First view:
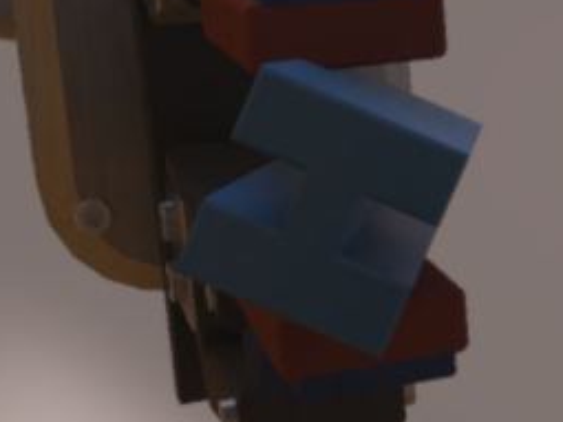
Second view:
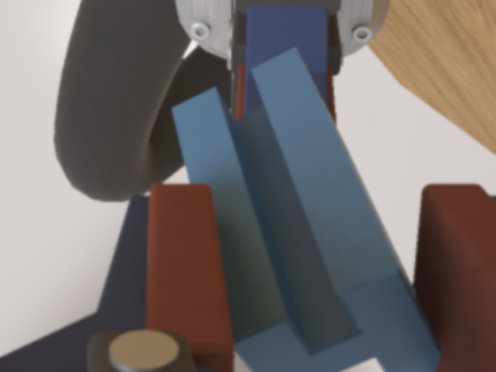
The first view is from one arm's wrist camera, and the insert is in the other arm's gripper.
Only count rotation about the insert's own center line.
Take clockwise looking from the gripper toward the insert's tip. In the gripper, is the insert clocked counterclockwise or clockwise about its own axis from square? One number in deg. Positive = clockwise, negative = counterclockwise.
-27
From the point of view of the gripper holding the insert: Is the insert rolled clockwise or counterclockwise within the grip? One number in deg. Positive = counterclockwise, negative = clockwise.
27
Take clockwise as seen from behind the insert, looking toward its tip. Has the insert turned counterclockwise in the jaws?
yes
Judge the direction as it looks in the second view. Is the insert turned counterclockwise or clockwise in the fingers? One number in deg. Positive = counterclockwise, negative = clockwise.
27
